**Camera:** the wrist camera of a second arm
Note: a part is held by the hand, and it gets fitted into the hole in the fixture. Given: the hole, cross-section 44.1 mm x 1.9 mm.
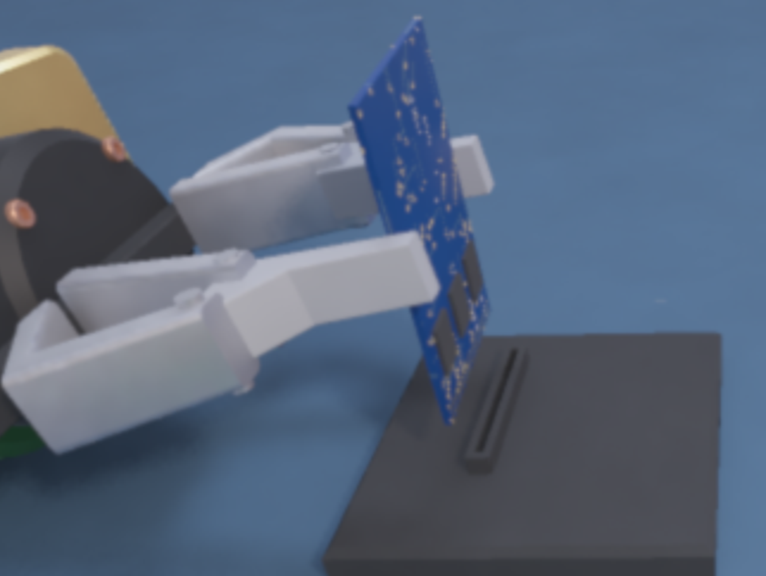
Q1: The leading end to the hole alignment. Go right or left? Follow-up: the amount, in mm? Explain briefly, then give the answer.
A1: Leading end at (469, 363), hole at (498, 396)
Gap along the axis ≈ 10.4 mm
Pushed straight in, it lands at (478, 402)
Its miss has a component of 20.5 px left
Scale that way ≈ 4.32 px/mm
Offset = 20.5 / 4.32 = 4.7 mm
So: Right, 4.7 mm

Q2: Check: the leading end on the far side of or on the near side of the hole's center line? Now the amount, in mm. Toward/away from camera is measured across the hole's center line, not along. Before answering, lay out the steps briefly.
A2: Leading end at (469, 363), hole at (498, 396)
Gap along the axis ≈ 10.4 mm
Pushed straight in, it lands at (478, 402)
Its miss has a component of 1.6 px to the near side
Scale that way ≈ 2.28 px/mm
Offset = 1.6 / 2.28 = 0.7 mm
So: Near side, 0.7 mm

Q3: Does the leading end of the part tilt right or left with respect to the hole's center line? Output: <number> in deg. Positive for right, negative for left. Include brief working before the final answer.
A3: Leading end at (469, 363)
50 mm back along its center line: (412, 150)
If it were straight, that would be at (419, 142)
The difference has a component of 8.1 px left
At about 5.32 px/mm, that's 8.1 / 5.32 = 1.5 mm
Its rear end leans asin(1.5 / 50) = 2° that way, so its leading end points right
So: 2

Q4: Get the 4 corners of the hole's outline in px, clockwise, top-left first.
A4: (511, 348), (518, 348), (482, 452), (474, 452)

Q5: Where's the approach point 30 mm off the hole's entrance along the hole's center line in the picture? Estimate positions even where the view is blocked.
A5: (473, 280)
